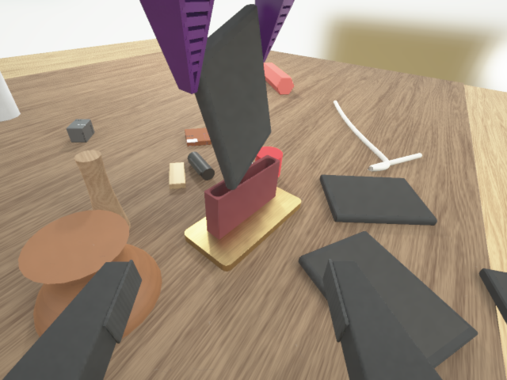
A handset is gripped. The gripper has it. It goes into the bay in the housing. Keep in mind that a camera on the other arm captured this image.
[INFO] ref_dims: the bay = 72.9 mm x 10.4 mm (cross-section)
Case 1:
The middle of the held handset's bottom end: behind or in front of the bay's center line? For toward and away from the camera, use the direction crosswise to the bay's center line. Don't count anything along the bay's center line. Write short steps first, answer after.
Lower end at (250, 157), bay at (245, 174)
Gap along the axis ≈ 12.7 mm
Pushed straight in, it lands at (250, 171)
Its miss has a component of 3.7 px away from the viewer
Scale that way ≈ 0.67 px/mm
Offset = 3.7 / 0.67 = 5.5 mm
=> Behind
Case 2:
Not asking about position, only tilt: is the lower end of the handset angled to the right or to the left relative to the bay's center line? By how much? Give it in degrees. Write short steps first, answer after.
Lower end at (250, 157)
50 mm back along its center line: (239, 103)
If it were straight, that would be at (254, 94)
The difference has a component of 14.1 px to the left
At about 1.48 px/mm, that's 14.1 / 1.48 = 9.5 mm
Its tail end leans asin(9.5 / 50) = 11° that way, so its lower end points to the right
=> Right, 11°
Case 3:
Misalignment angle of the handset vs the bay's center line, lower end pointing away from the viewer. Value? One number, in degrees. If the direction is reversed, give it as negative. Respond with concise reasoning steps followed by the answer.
If it were straight, the handset would be seen about 60° from end-on
It's seen about 47° from end-on
Its tail end leans 60 - 47 = 13° toward the viewer, so its lower end points away from the viewer
=> 13
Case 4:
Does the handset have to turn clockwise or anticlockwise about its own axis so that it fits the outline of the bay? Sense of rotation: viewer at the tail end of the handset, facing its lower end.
Clockwise
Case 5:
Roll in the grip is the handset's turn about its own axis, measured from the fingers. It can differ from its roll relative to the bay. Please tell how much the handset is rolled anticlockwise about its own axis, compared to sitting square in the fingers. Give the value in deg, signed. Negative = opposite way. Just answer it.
-1
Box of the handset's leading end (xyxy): [228, 131, 269, 188]
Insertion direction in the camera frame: [-0.05, 0.80, 0.60]
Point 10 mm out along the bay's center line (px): (246, 164)
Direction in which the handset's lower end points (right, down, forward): [0.14, 0.63, 0.77]
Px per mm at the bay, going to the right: 1.2
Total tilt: 18°
